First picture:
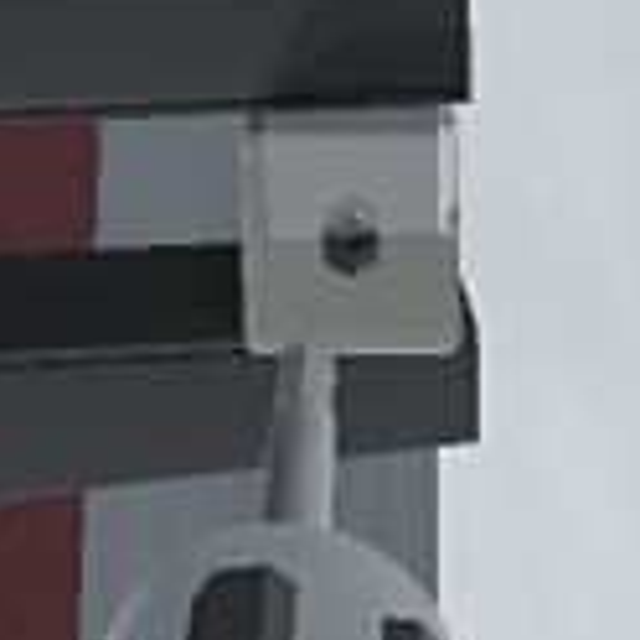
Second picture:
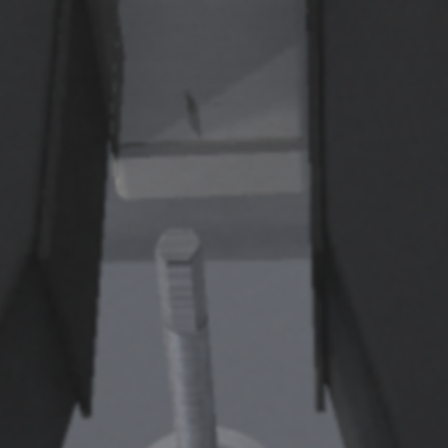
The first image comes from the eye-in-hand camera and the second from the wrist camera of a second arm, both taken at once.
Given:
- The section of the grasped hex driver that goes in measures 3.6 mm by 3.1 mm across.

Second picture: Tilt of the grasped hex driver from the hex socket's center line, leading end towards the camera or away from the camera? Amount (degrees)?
0°
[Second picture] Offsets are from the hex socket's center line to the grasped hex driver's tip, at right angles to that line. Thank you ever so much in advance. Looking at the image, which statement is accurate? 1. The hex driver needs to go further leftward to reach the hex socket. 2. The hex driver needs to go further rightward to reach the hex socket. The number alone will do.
2
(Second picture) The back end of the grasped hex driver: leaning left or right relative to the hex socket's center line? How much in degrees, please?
1° left
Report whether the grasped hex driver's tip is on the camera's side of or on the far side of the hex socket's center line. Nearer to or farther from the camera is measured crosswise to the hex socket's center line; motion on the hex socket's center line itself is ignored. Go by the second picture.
camera's side
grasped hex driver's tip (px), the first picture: (307,366)
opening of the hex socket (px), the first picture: (351,245)
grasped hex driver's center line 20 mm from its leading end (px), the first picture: (296,496)
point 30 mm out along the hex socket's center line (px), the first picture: (340,414)
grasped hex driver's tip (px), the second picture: (178,245)
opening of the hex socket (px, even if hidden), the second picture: (215,123)
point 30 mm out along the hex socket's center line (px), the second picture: (235,340)
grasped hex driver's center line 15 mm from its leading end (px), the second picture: (188,347)
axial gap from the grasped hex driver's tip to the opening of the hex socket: 11.8 mm
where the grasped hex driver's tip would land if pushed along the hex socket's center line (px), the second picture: (167,152)
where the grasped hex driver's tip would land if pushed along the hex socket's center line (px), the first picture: (312,302)
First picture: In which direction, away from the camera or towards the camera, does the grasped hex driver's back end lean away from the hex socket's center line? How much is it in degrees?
1° away
